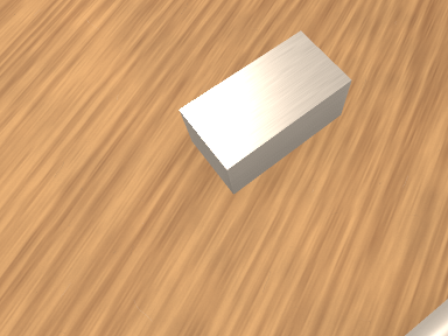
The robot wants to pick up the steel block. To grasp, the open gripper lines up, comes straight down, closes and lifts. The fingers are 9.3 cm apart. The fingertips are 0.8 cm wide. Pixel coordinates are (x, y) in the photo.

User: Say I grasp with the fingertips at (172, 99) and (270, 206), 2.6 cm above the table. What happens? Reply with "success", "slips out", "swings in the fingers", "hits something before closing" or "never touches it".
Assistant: swings in the fingers
